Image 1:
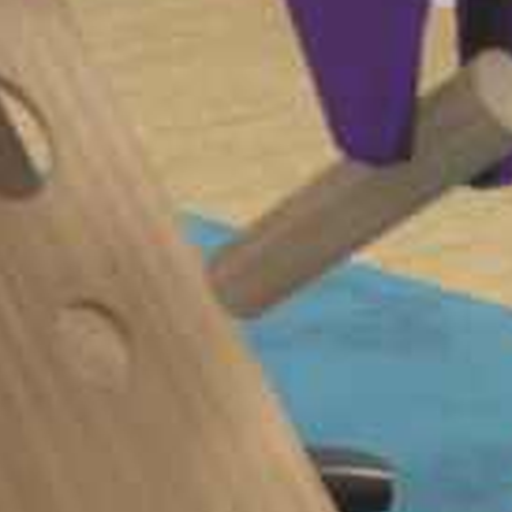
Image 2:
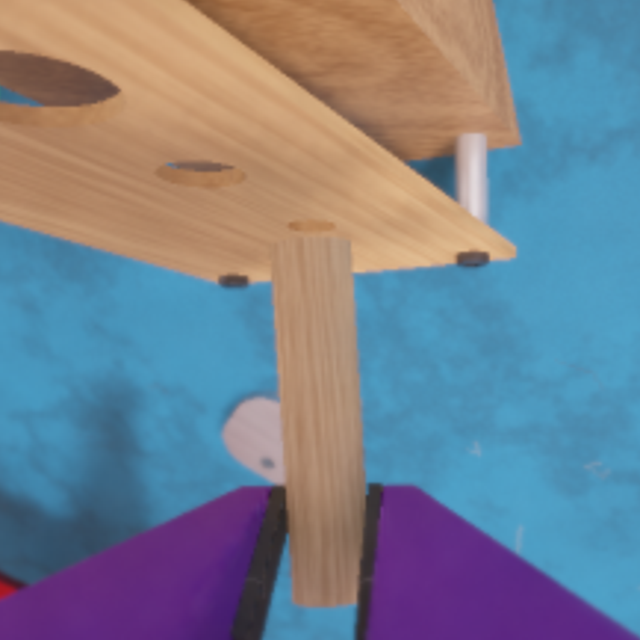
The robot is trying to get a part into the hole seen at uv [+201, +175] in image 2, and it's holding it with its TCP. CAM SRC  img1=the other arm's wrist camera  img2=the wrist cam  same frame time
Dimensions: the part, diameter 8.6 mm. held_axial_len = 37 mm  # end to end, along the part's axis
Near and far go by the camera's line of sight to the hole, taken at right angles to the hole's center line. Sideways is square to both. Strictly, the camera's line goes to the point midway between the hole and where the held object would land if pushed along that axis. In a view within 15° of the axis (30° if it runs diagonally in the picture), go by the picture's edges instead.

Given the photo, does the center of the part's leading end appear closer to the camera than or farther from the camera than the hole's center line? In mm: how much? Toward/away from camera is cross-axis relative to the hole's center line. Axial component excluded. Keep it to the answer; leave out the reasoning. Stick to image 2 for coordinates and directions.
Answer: Closer, 6 mm

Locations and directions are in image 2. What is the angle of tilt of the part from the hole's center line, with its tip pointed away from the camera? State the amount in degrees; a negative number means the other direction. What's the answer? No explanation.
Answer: -2

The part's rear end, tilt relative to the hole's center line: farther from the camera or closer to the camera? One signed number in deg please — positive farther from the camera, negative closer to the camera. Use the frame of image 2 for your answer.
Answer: 2

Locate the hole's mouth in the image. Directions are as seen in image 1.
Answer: (97, 341)

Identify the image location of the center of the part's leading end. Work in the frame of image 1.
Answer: (237, 283)

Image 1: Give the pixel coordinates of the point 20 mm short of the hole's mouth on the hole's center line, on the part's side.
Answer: (209, 244)

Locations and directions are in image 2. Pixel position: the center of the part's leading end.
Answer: (310, 244)

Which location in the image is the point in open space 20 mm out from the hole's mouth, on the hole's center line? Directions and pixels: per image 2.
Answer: (203, 357)

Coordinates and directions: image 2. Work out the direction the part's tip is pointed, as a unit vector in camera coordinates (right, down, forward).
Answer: [-0.06, -1.00, -0.04]

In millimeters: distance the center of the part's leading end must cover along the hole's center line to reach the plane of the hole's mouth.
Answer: 9 mm

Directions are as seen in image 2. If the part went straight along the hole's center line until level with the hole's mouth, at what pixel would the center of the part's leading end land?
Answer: (309, 161)

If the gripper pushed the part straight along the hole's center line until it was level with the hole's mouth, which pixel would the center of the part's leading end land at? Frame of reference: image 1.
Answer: (189, 322)
